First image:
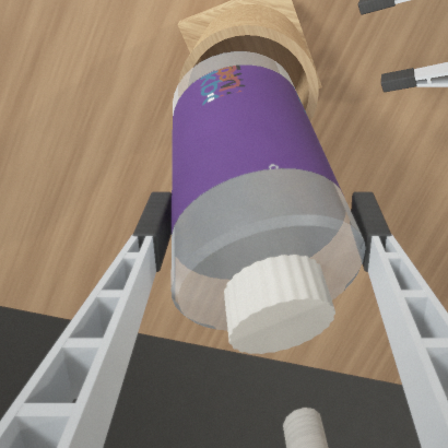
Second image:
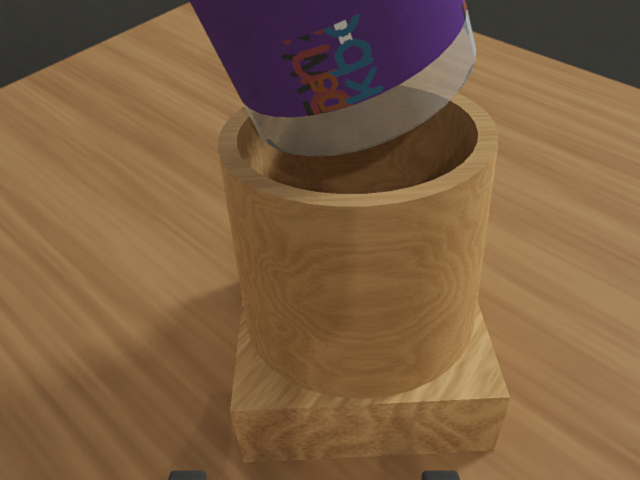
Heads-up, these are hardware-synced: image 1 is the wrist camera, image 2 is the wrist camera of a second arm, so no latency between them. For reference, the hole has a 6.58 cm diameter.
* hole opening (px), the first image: (248, 93)

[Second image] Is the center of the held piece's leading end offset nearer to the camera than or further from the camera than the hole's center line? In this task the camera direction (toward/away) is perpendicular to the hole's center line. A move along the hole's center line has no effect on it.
further
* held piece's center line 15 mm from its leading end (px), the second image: (344, 38)
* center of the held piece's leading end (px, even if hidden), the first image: (234, 100)
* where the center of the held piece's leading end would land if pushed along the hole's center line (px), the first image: (235, 93)

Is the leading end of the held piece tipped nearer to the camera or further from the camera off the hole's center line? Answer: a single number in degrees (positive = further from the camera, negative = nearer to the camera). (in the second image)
7

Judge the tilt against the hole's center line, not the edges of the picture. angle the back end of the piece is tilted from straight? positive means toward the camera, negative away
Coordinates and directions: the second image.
+7°
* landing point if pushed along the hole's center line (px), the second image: (362, 119)
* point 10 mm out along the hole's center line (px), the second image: (355, 96)
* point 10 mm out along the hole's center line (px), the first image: (247, 101)
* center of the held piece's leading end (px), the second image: (362, 87)
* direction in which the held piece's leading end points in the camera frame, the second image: [0.36, 0.69, 0.63]
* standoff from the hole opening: 10 mm
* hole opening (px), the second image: (355, 130)

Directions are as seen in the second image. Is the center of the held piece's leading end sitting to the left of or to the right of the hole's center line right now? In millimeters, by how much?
right, 2 mm

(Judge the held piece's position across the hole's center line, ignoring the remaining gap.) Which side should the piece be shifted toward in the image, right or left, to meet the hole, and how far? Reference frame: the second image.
Left, 2 mm
